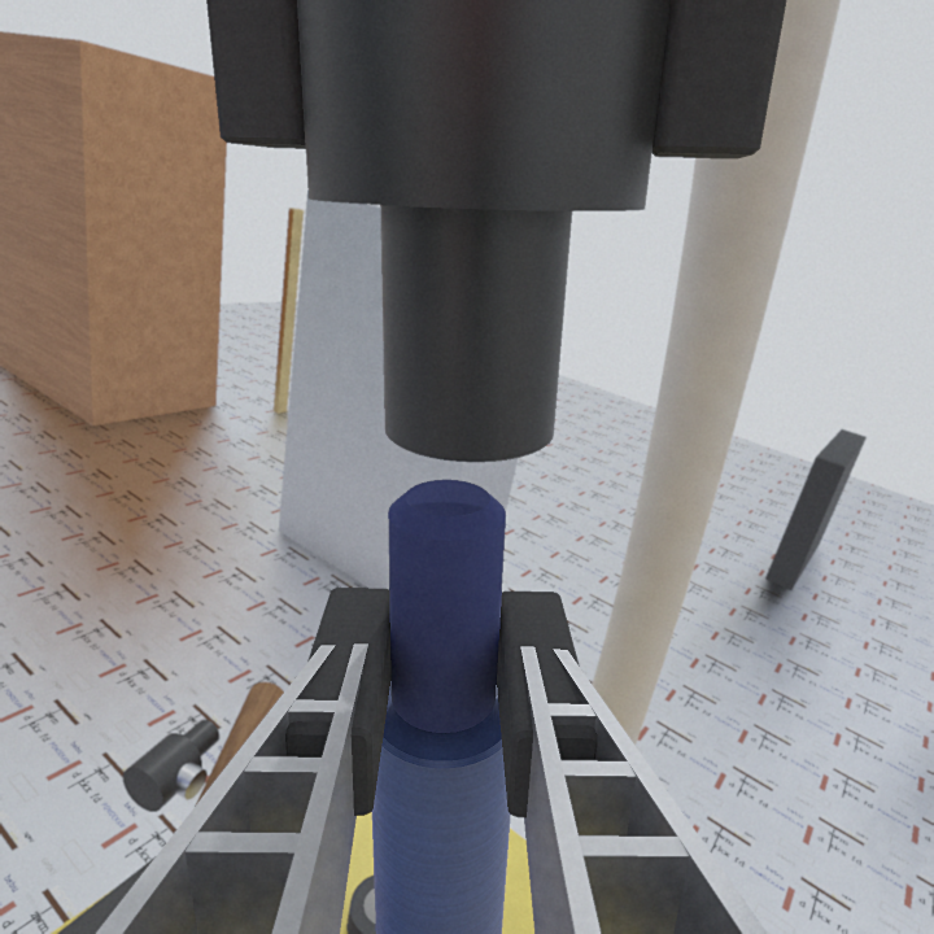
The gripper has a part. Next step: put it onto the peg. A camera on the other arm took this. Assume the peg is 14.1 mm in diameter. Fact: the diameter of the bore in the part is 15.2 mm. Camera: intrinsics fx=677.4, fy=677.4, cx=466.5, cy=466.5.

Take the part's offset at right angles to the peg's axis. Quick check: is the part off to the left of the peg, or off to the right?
It's off to the right.

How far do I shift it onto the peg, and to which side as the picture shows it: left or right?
2.3 mm to the left

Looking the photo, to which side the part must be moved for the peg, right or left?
Left
